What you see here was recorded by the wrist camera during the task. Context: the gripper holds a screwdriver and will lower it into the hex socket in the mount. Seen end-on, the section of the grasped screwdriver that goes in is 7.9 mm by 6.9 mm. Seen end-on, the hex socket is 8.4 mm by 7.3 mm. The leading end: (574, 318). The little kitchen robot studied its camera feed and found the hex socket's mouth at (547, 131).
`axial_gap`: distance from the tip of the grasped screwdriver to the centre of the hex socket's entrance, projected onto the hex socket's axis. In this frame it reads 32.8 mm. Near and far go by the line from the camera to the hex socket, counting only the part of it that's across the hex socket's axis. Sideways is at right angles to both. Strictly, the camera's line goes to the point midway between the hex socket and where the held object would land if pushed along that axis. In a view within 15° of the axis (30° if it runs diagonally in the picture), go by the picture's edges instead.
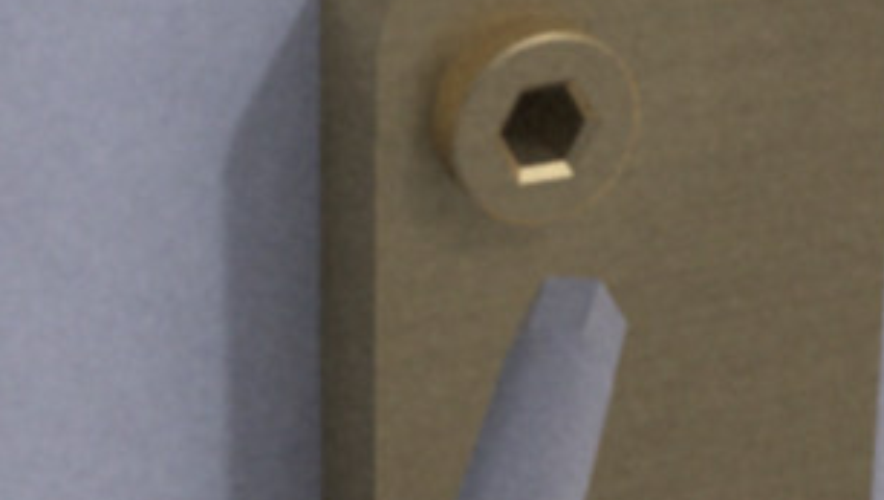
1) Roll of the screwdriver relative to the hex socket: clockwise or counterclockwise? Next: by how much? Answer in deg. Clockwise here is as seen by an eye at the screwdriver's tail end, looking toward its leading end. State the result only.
Counterclockwise, 2°
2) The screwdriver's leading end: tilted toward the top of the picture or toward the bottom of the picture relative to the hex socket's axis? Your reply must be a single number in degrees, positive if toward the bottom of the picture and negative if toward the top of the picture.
-22
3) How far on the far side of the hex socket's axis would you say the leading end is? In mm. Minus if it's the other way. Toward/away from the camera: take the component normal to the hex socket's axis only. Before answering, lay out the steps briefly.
Leading end at (574, 318), hex socket at (547, 131)
Gap along the axis ≈ 32.8 mm
Pushed straight in, it lands at (406, 150)
Its miss has a component of 91.0 px to the near side
Scale that way ≈ 9.75 px/mm
Offset = 91.0 / 9.75 = 9.3 mm
So: -9.3
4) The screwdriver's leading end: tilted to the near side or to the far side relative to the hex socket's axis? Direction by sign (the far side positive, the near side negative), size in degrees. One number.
26
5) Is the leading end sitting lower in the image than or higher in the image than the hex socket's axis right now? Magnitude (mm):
Lower, 9.5 mm
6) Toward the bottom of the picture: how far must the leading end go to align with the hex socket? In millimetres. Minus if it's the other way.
-9.5
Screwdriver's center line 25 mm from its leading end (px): (527, 477)
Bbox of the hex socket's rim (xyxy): [506, 90, 588, 172]
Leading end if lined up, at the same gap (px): (732, 292)
